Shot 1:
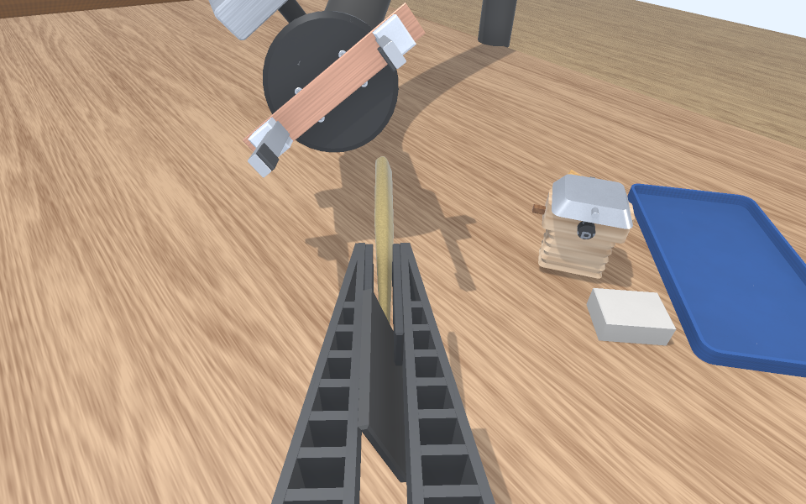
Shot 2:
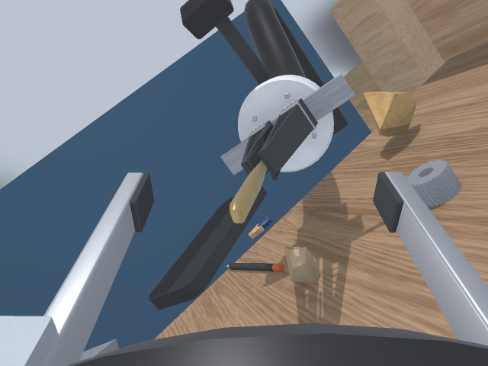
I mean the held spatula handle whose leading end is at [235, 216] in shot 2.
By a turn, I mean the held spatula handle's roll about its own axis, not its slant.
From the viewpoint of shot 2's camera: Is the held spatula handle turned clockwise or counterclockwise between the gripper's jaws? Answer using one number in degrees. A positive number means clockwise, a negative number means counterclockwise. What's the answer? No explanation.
18.2
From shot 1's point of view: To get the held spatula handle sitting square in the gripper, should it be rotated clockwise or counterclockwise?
Clockwise
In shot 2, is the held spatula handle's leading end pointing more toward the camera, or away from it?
Toward
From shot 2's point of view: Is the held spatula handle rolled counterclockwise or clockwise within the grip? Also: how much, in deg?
Clockwise, 18.2°
